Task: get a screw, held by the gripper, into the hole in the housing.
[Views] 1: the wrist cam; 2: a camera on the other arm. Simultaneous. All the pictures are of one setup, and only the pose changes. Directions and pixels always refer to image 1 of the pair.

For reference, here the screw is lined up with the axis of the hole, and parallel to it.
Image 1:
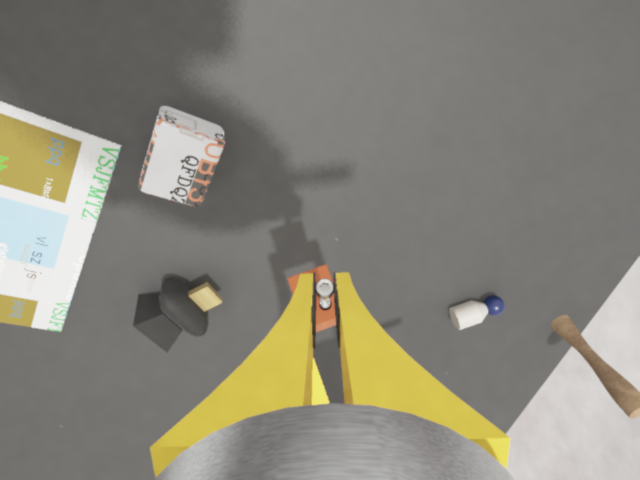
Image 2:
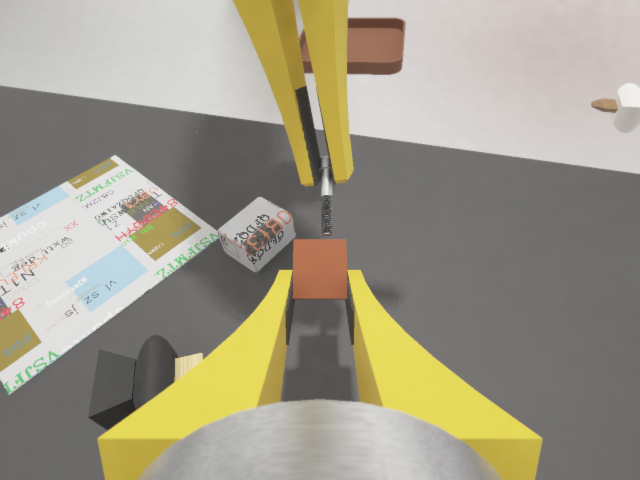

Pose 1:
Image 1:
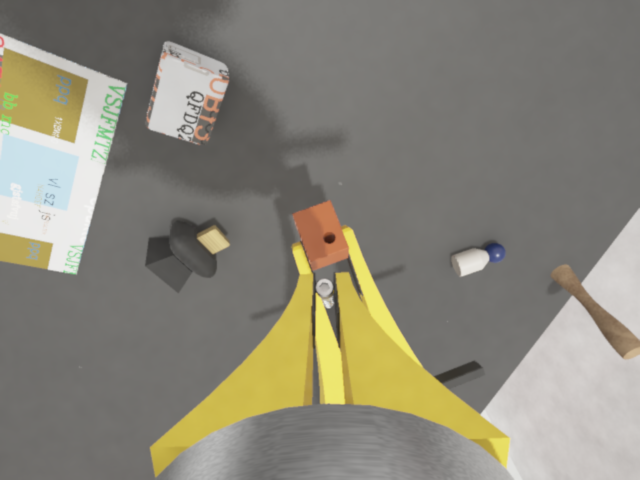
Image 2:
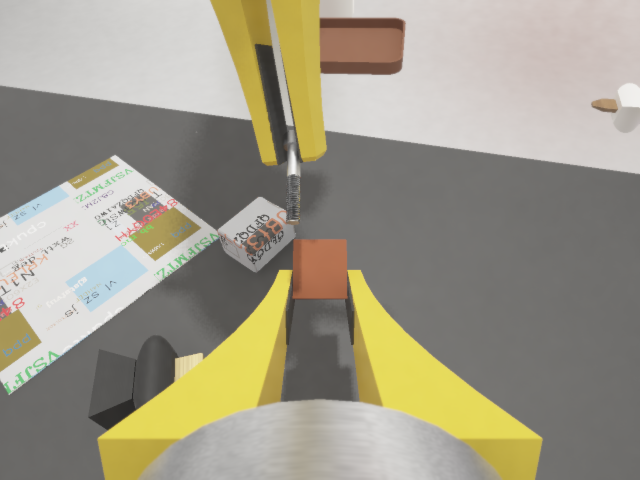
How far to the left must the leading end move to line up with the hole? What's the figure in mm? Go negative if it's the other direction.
-0.7

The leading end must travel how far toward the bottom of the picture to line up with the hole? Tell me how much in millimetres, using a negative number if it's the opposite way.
-33.2

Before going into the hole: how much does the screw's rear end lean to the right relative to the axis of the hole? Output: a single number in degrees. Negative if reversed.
-2

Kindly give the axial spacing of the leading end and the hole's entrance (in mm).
1.8 mm
